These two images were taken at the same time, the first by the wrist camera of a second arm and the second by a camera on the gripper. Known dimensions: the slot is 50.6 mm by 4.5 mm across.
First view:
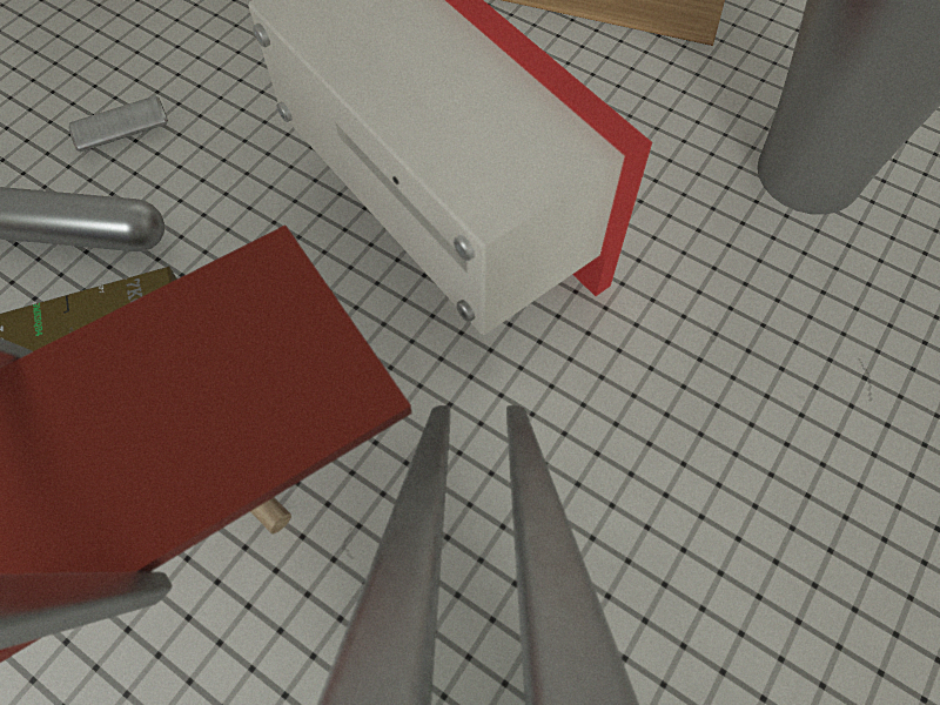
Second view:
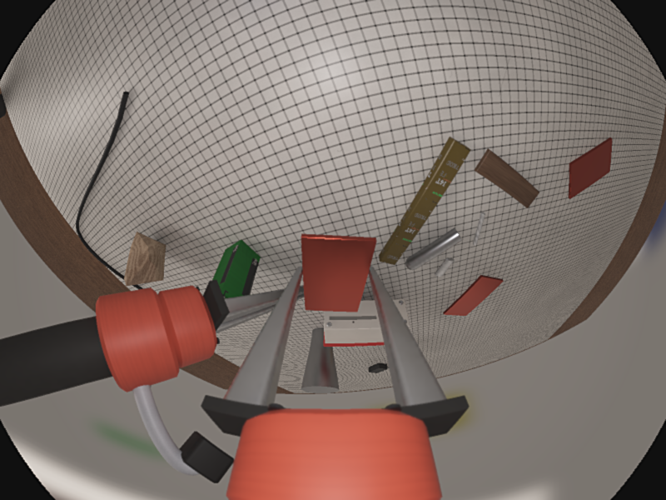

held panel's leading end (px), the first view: [345, 313]
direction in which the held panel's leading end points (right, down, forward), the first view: [0.83, -0.49, 0.26]
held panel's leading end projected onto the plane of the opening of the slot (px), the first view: [458, 241]
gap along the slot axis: 28.3 mm
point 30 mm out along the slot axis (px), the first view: [285, 262]
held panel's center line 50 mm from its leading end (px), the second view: [334, 277]
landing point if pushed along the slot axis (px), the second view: [331, 323]
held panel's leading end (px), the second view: [331, 309]

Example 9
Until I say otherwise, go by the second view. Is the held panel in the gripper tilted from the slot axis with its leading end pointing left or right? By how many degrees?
left, 4.1°

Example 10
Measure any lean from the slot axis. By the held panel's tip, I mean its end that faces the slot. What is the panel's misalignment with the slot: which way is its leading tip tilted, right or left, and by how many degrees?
Left, 4.1 degrees
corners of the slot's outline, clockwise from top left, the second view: [329, 316], [376, 315], [376, 319], [329, 320]
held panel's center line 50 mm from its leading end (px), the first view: [105, 446]
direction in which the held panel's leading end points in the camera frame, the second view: [-0.06, 0.71, 0.70]
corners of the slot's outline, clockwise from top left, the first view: [335, 122], [466, 261], [467, 273], [338, 136]
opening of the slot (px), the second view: [353, 318]

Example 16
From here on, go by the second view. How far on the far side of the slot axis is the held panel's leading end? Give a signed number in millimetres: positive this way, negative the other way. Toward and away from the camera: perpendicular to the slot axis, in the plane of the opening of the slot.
-7.8

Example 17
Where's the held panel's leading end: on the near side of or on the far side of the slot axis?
near side
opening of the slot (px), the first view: [398, 194]
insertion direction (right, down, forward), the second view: [0.01, 0.72, 0.70]
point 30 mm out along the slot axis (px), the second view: [354, 303]

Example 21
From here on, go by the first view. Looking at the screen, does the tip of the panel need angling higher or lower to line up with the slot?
Higher

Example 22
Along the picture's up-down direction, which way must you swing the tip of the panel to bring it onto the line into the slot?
Upward
